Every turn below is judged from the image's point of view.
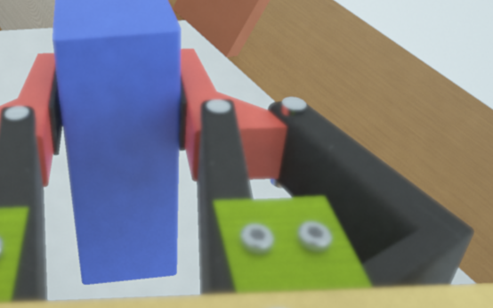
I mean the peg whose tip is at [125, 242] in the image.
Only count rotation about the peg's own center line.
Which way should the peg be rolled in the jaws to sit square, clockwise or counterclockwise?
clockwise
